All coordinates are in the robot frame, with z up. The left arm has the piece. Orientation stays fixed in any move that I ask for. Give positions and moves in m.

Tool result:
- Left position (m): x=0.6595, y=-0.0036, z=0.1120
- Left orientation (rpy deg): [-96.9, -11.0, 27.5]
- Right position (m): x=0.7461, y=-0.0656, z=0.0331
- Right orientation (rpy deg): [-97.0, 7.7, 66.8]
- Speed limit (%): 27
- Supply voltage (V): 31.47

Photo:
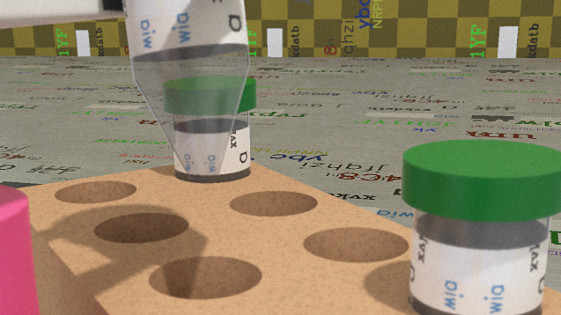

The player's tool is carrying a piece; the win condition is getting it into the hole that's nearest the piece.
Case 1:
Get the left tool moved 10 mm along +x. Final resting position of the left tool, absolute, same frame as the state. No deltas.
x=0.6695, y=-0.0036, z=0.1120

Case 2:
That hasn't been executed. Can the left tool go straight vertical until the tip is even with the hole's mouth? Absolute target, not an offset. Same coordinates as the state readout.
x=0.6595, y=-0.0036, z=0.0859
